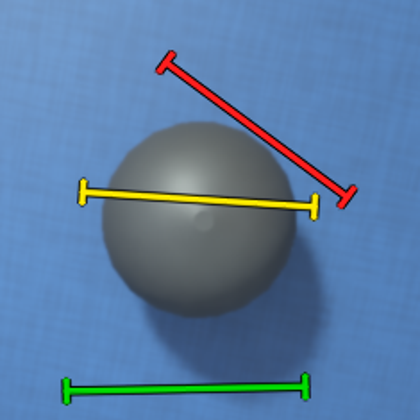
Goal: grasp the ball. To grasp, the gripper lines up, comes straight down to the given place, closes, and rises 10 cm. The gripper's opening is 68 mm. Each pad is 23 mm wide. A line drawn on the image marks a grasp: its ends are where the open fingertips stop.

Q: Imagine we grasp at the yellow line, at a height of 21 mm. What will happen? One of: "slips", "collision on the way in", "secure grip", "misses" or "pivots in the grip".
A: secure grip
